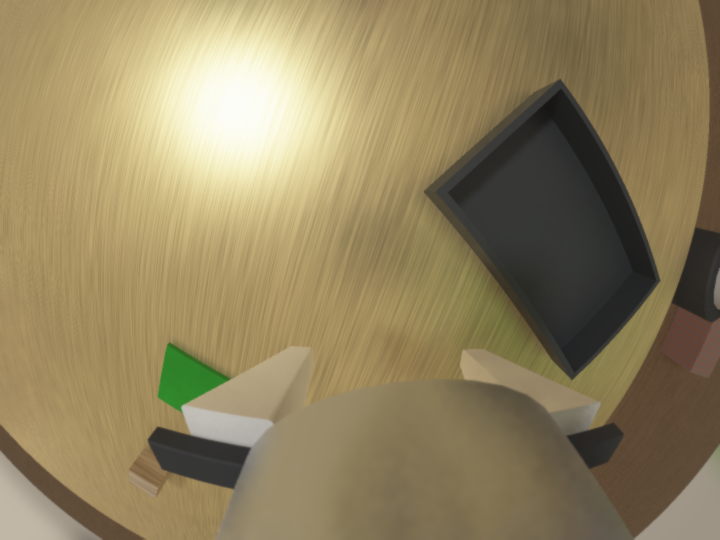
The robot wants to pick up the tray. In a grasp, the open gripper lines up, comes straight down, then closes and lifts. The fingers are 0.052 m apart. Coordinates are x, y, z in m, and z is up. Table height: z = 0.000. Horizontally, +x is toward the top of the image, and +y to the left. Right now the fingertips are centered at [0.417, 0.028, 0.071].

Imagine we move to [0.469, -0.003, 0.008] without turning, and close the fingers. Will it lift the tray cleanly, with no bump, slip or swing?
Yes

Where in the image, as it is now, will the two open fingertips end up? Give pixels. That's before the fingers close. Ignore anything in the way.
[392, 197] and [489, 203]

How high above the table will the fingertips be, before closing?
0.008 m
